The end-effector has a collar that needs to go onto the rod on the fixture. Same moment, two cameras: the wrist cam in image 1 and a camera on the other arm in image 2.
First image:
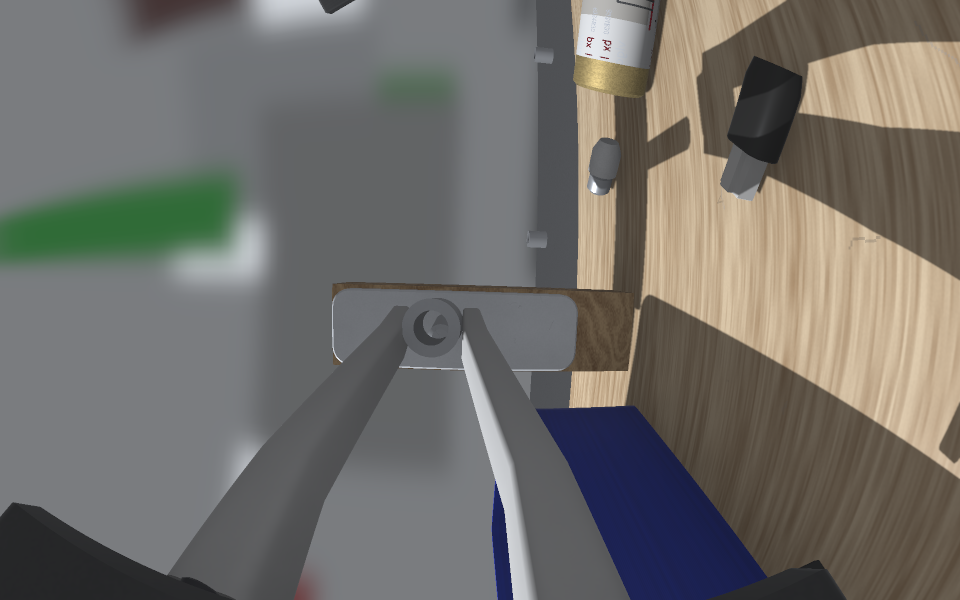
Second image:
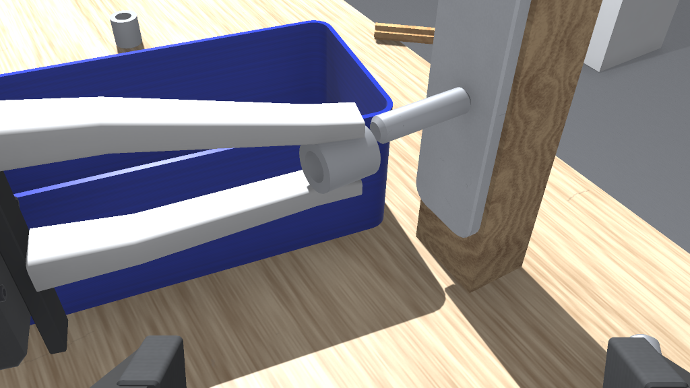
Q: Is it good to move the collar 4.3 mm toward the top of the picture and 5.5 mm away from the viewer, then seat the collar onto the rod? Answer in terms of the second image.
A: Not yet. Tilt the collar's rear end 4 degrees away from the viewer, pivoting on its leading end. Then make that move, and slide it straight on.
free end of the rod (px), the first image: (440, 338)
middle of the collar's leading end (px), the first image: (437, 323)
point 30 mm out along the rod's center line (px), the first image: (435, 354)
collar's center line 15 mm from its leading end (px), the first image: (432, 326)
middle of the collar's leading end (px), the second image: (364, 148)
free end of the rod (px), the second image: (375, 131)
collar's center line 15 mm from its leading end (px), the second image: (328, 161)
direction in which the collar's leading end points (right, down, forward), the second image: [0.82, -0.33, 0.47]
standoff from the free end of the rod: 9.0 mm
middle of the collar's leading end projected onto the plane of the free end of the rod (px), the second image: (386, 140)
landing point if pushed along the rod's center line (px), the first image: (439, 320)
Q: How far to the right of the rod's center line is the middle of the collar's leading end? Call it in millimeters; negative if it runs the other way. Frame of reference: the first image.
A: -0.3
